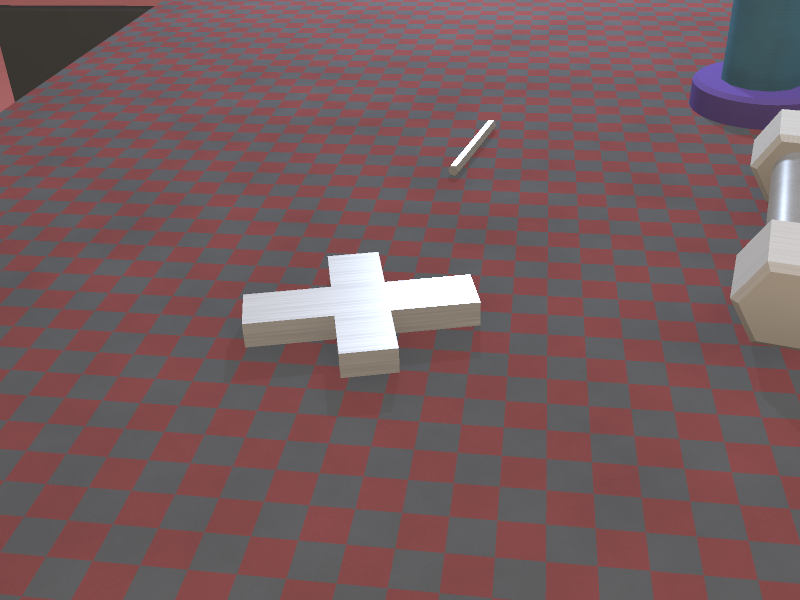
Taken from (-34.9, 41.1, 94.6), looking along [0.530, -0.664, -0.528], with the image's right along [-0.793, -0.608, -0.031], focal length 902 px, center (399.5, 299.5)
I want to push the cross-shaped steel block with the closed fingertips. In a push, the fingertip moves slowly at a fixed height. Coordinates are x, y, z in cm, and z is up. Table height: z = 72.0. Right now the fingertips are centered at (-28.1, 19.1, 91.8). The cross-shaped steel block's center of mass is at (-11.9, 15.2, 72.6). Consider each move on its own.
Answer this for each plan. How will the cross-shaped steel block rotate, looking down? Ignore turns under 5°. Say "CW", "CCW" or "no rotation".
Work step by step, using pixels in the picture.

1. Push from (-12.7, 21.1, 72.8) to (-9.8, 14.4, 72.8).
Center of mass: (361, 309)
Path: (283, 376) to (337, 285)
Looking along the push, its line passes 1.6 cm left of the center of mass.
Pushing on the left turns it clockwise.
Answer: CW

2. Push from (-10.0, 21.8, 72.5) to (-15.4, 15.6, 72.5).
Center of mass: (361, 309)
Path: (225, 367) to (418, 341)
Looking along the push, its line passes 3.0 cm right of the center of mass.
Pushing on the right turns it counterclockwise.
Answer: CCW

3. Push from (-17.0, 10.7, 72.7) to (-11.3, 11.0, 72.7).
Center of mass: (361, 309)
Path: (509, 299) to (404, 267)
Looking along the push, its line passes 4.2 cm right of the center of mass.
Pushing on the right turns it counterclockwise.
Answer: CCW
